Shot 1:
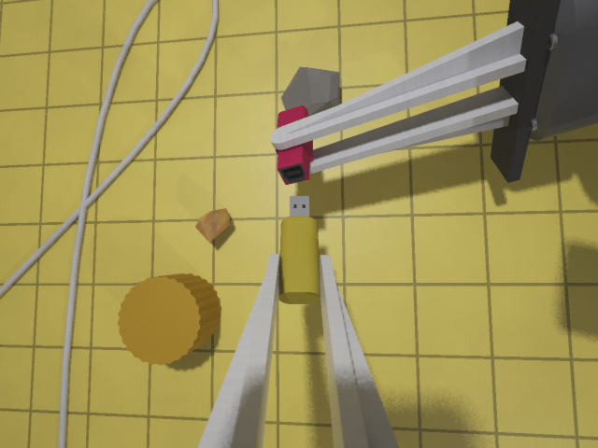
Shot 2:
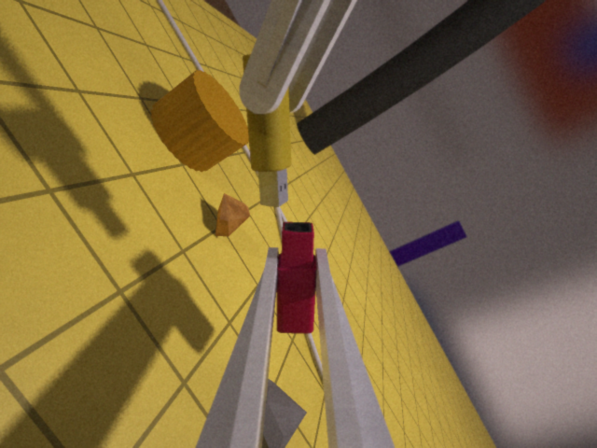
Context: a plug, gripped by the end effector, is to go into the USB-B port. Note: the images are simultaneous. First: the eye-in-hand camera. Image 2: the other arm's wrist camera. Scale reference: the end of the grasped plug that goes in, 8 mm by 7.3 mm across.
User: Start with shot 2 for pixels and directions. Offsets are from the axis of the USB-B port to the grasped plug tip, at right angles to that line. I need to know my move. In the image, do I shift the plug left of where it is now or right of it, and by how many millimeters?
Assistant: Right of it, 8.4 mm

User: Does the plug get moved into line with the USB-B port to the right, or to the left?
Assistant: right

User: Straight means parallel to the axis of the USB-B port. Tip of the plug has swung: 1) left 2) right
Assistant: 2

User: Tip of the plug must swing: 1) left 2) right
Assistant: 1

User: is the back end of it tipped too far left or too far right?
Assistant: left
